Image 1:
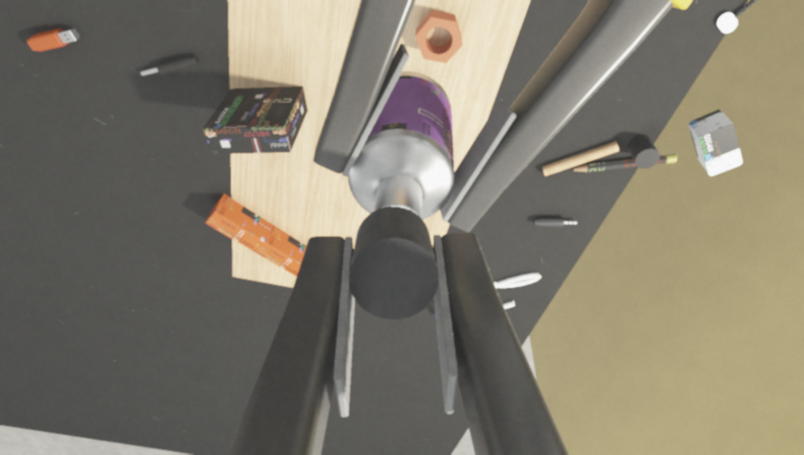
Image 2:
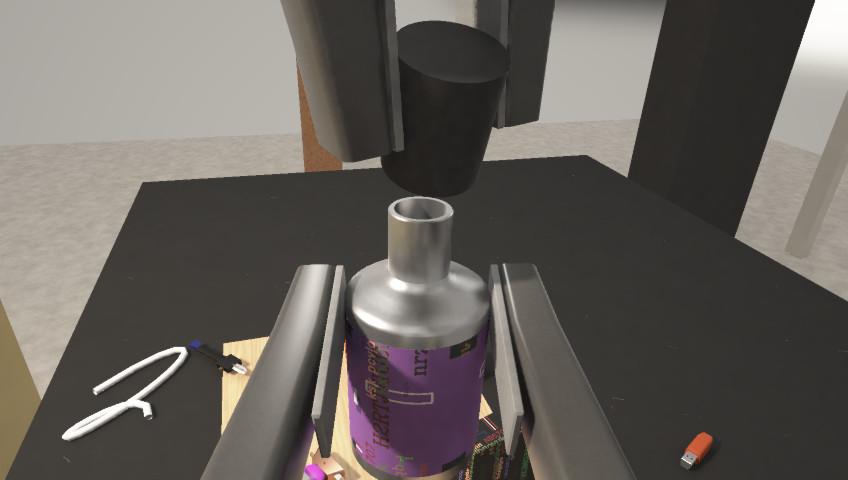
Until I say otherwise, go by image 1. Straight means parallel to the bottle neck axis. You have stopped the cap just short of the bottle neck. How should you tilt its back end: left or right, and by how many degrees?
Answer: Left, 3°
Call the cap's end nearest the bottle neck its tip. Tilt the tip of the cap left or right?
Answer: Right
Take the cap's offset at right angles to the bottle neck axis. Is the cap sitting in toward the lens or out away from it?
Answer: in
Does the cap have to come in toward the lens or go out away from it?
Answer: out
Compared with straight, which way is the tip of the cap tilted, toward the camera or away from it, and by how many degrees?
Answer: Away from the camera, 22°
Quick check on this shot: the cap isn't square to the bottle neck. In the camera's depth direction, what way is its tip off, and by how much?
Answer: Away from the camera, 22°
